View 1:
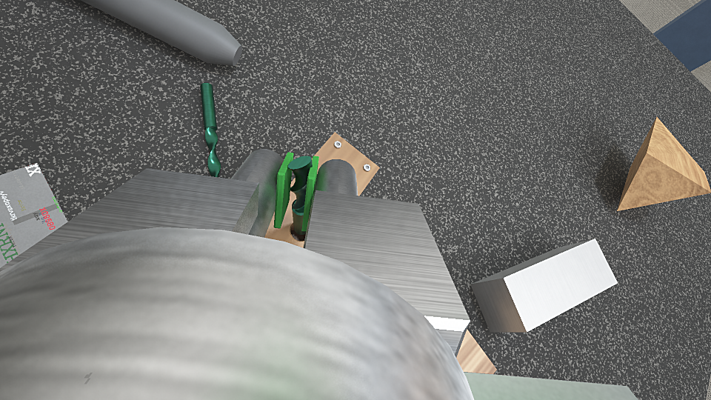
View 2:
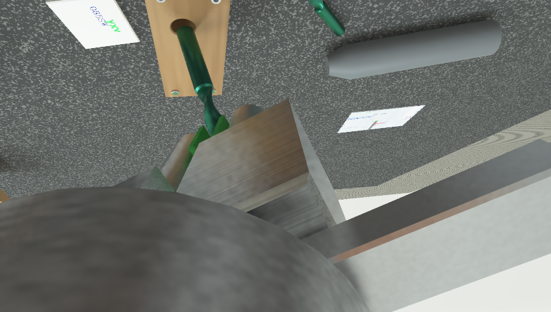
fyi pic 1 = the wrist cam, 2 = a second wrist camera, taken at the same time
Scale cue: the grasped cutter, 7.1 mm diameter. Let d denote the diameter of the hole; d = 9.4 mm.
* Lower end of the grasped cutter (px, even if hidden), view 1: [301, 227]
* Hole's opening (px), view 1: [301, 230]
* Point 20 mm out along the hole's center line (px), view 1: [310, 218]
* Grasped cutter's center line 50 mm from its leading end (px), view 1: [300, 186]
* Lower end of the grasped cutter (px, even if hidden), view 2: [184, 31]
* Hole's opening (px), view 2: [183, 28]
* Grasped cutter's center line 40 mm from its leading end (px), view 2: [211, 111]
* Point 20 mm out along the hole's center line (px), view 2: [187, 70]
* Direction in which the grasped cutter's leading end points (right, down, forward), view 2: [-0.34, -0.86, 0.37]
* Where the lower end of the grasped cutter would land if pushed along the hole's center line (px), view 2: [184, 29]
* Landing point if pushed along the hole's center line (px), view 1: [301, 228]
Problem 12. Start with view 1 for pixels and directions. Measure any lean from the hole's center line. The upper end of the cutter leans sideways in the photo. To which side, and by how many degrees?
Left, 12°
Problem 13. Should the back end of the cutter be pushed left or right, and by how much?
Right, 12°
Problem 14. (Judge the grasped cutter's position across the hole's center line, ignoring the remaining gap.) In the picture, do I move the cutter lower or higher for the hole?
Move it lower in the picture.
